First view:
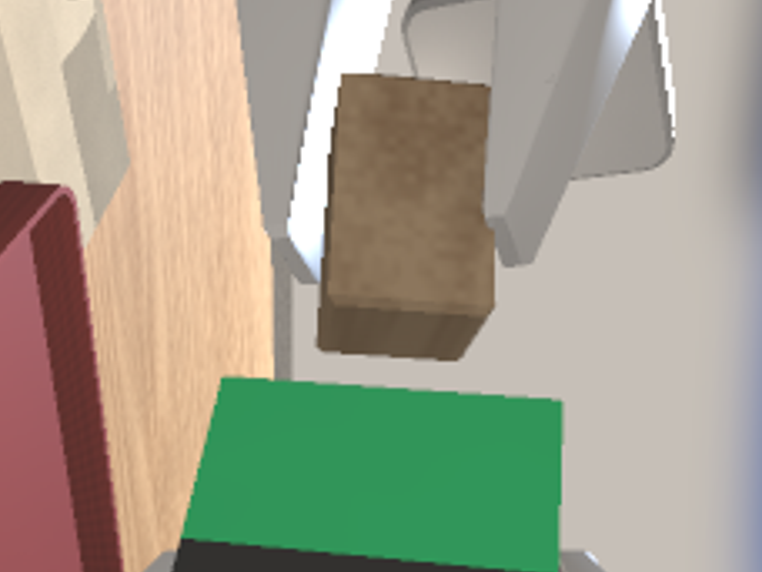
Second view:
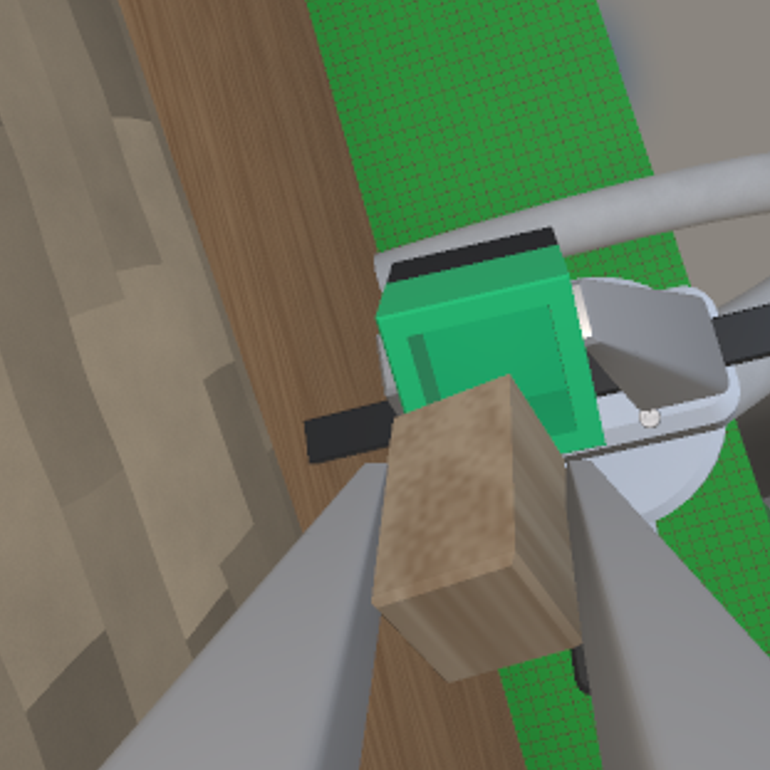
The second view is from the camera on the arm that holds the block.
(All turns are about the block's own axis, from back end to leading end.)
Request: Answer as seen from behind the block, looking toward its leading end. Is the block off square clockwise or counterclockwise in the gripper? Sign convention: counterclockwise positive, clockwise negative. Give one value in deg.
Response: 27
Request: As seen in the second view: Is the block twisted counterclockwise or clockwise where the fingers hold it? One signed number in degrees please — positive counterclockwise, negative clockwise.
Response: 27
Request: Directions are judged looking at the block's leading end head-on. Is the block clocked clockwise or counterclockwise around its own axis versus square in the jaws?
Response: Clockwise
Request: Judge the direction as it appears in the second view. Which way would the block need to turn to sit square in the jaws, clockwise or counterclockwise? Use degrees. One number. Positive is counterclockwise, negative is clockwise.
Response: -27
